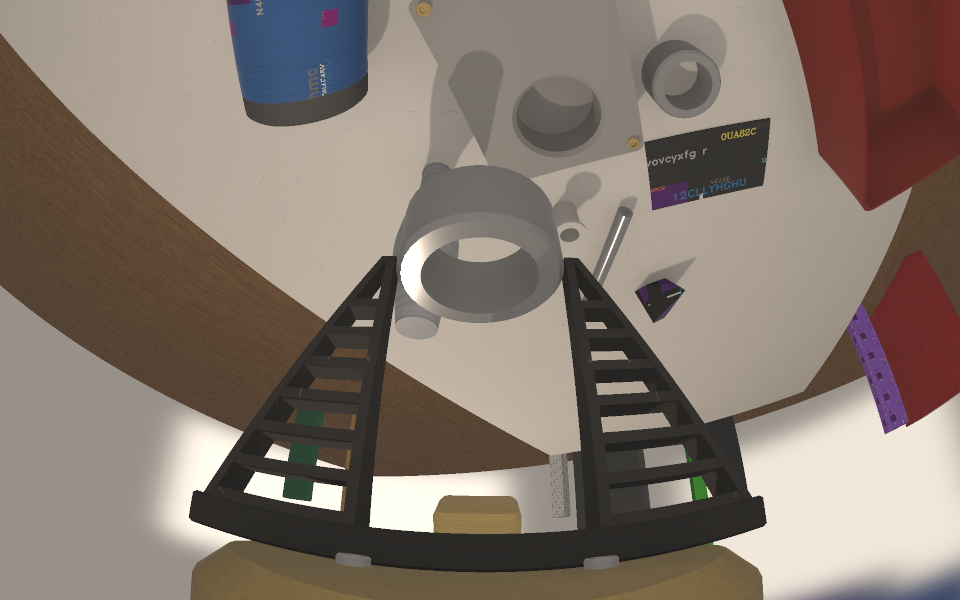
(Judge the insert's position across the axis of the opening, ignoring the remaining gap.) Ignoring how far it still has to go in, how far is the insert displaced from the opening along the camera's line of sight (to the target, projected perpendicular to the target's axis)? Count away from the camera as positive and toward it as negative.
-17.1 mm

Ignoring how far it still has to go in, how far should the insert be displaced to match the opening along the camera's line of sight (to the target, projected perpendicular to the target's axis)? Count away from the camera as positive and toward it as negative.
+17.1 mm

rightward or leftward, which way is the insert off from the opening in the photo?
leftward
